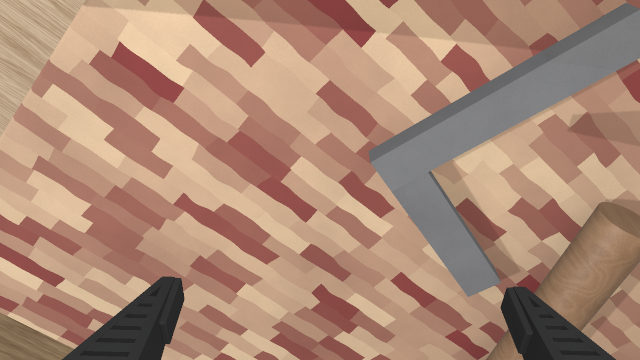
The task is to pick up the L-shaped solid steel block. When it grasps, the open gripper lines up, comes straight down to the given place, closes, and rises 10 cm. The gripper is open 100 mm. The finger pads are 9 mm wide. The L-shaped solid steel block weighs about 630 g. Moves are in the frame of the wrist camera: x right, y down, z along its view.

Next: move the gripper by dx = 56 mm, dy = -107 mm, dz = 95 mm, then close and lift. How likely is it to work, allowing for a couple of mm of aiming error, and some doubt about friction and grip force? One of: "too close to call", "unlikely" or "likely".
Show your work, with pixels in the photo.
Open fingertips: [345, 33] and [543, 39]
Their height above the table: 4 mm
Way in: a finger hits the L-shaped solid steel block at [560, 54].
Answer: unlikely
